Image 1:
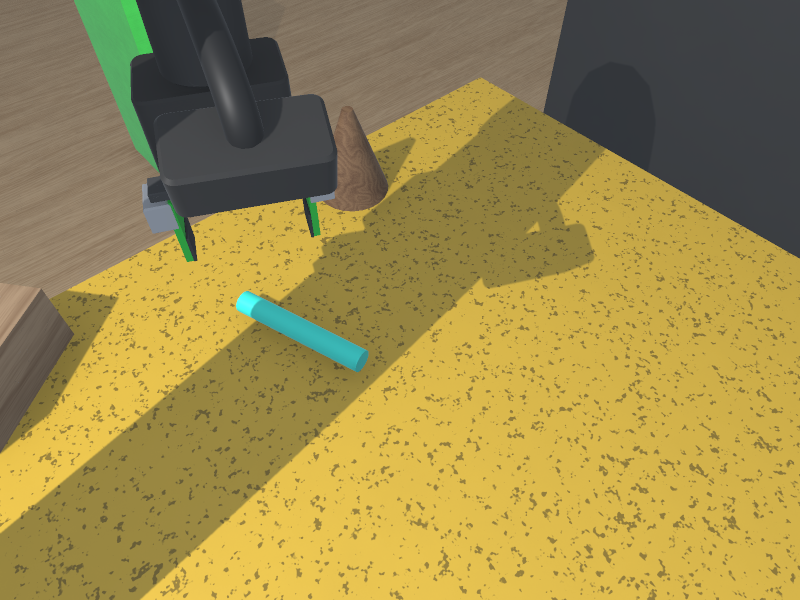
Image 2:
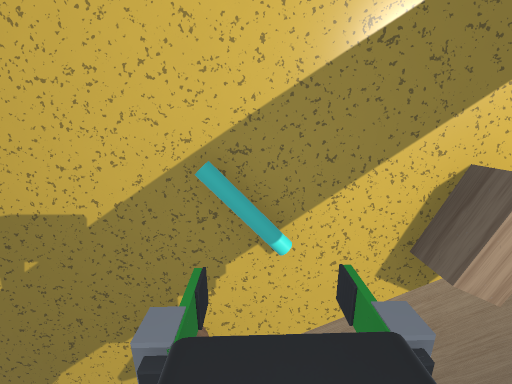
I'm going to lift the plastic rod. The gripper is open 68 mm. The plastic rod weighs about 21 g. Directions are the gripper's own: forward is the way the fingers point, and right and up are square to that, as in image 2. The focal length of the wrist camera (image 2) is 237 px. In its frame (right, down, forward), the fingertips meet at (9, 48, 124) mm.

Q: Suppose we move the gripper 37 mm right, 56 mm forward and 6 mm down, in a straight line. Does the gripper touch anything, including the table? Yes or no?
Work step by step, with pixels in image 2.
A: Path of the gripper's tip: (272, 283) to (314, 241)
Height above the table: 102 mm to 46 mm
Nothing is in the way.
Answer: No
